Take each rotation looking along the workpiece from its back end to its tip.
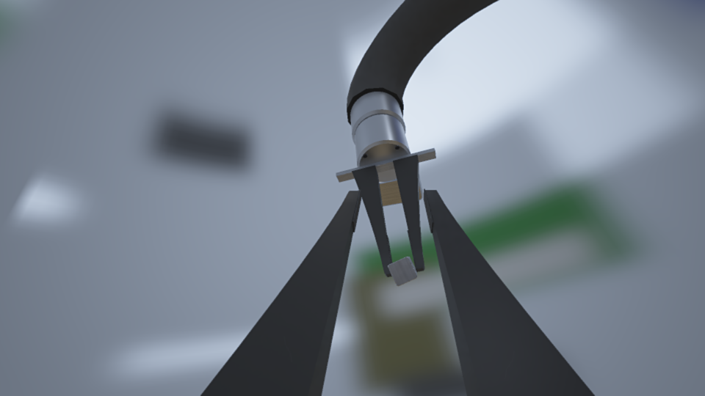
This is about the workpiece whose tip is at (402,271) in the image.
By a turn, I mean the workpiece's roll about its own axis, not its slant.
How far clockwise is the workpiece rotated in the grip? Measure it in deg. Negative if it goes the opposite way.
13
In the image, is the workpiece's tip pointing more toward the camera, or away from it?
Toward
